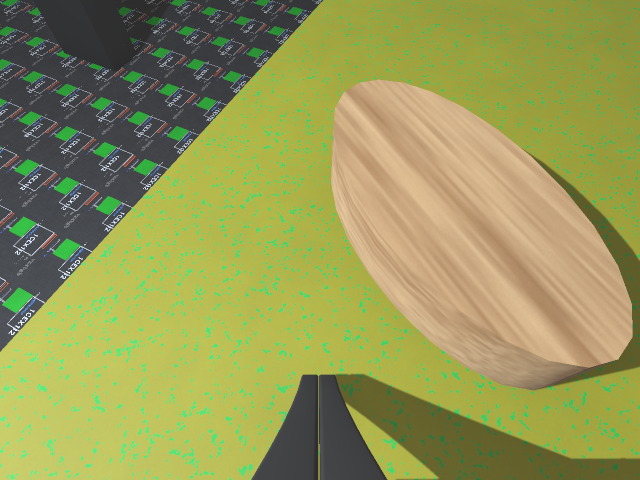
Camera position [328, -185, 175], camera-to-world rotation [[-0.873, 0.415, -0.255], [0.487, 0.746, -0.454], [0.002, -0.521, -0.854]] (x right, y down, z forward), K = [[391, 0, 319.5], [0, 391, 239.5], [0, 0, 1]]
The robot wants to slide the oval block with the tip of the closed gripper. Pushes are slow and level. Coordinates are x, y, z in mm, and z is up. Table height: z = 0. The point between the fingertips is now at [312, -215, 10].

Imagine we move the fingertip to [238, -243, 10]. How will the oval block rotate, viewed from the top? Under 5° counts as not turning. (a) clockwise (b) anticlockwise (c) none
c

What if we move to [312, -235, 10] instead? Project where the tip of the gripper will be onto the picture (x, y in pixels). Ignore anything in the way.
[295, 337]

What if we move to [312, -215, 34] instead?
[318, 366]
